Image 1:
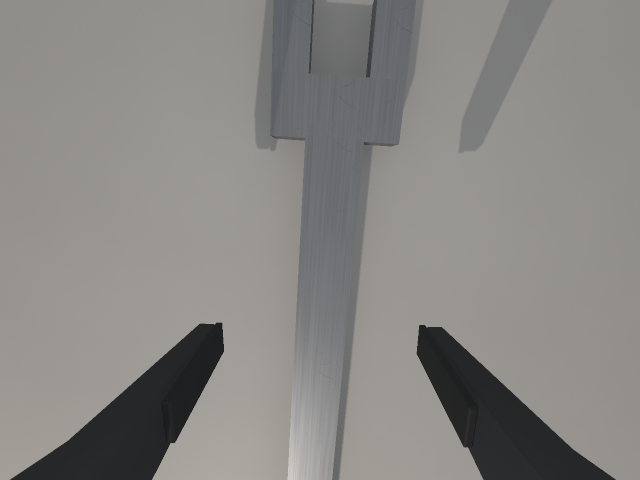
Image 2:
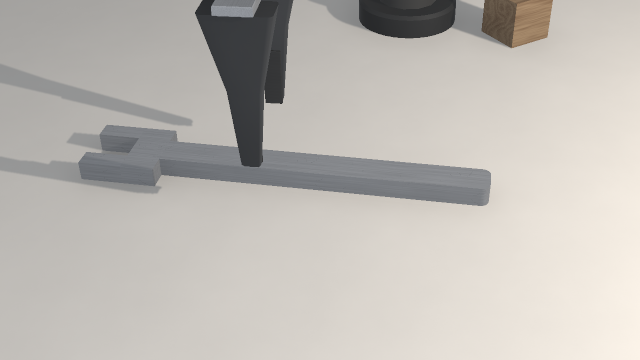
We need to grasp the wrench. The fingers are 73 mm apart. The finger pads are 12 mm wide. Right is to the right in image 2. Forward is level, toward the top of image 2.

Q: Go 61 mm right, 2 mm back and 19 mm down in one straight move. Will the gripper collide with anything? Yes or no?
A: No
